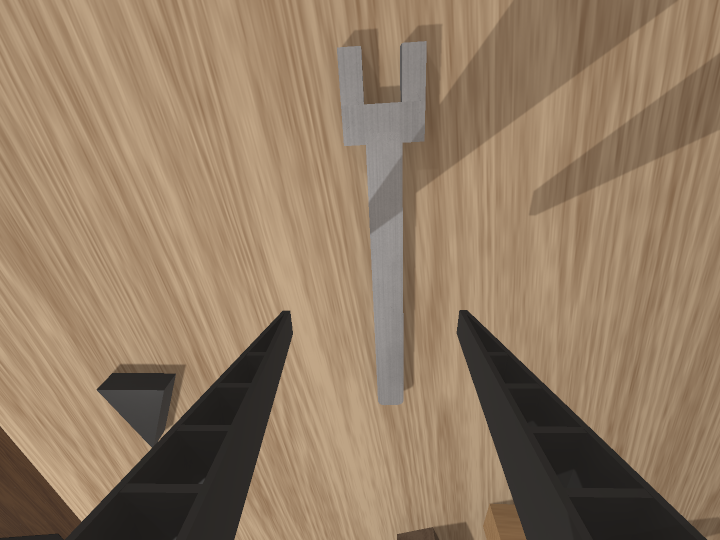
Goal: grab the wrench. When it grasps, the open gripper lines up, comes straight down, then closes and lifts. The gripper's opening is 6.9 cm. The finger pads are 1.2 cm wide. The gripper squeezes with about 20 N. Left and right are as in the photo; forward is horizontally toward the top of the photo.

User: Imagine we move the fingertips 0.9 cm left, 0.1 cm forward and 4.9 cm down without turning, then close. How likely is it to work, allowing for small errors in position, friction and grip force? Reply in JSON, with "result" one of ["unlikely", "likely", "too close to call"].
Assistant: {"result": "likely"}

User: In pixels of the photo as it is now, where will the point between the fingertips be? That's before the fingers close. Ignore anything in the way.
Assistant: (356, 268)

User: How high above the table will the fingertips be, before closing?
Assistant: 0.5 cm

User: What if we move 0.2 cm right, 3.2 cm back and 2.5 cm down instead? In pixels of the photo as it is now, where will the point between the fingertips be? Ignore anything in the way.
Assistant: (376, 346)

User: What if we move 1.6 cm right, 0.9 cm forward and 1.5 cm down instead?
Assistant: (409, 285)

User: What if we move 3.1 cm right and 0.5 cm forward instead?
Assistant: (451, 312)

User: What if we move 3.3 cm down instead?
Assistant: (373, 284)

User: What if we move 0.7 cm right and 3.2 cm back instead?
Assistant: (388, 381)

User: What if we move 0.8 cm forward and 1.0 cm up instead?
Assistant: (375, 317)

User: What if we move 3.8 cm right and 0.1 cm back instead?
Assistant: (466, 325)

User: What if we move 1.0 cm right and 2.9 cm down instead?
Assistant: (392, 288)
